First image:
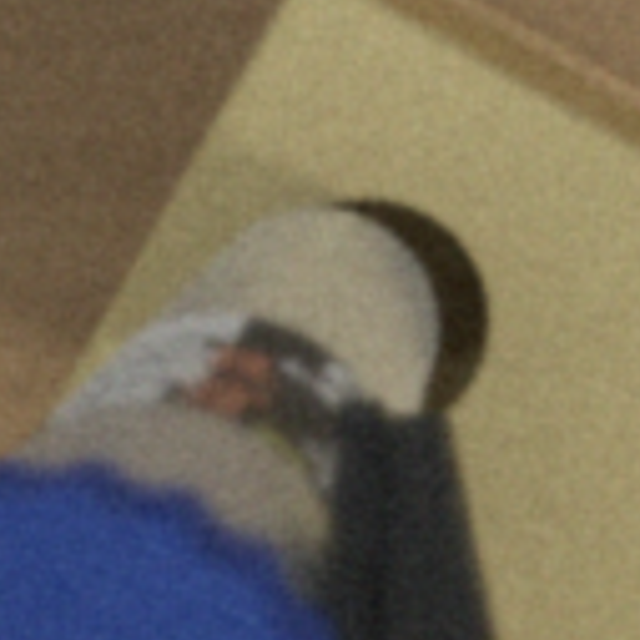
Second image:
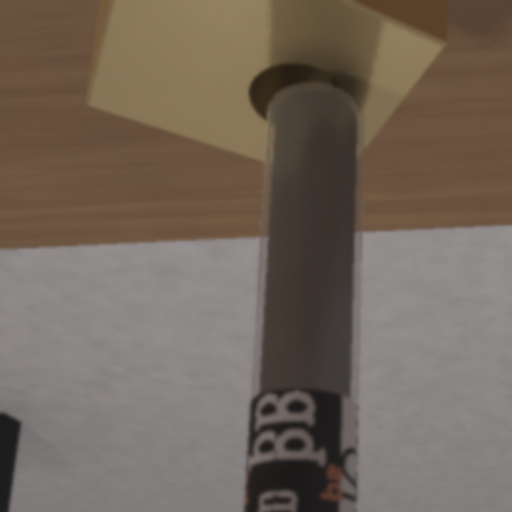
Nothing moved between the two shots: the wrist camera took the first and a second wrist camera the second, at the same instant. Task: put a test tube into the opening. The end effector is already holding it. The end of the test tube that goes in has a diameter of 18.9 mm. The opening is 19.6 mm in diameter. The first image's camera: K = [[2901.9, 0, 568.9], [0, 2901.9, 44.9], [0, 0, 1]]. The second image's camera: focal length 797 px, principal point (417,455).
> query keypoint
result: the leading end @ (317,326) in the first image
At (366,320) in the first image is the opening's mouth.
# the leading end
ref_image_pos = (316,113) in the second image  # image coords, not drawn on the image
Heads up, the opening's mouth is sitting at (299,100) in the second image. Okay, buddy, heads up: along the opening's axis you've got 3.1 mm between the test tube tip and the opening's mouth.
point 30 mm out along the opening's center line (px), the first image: (336,381)
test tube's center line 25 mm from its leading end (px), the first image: (286,377)
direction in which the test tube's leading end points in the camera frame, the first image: [0.00, -0.04, 1.00]
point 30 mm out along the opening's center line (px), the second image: (292,234)
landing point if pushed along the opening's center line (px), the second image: (317,100)
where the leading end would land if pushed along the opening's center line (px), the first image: (321,321)
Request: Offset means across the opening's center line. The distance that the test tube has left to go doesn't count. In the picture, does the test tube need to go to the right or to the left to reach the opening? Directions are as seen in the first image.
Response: It needs to go to the right.
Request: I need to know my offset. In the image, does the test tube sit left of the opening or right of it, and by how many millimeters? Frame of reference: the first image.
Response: Left of it, 3.6 mm
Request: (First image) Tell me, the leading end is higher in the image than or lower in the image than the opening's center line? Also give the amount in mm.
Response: 0.0 mm
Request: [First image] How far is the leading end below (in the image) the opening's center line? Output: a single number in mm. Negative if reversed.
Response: 0.0
